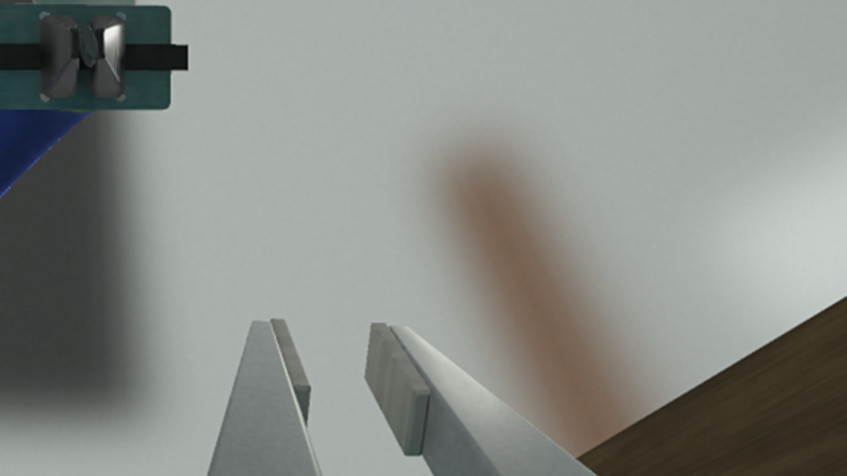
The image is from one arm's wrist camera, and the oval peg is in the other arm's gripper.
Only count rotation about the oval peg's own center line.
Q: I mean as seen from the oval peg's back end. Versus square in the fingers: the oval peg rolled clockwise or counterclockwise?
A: Clockwise
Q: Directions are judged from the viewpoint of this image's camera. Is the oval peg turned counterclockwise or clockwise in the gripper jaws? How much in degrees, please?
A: 16 degrees counterclockwise
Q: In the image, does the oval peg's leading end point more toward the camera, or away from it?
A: Toward
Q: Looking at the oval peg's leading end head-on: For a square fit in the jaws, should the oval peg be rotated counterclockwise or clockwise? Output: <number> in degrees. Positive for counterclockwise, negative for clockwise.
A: -16
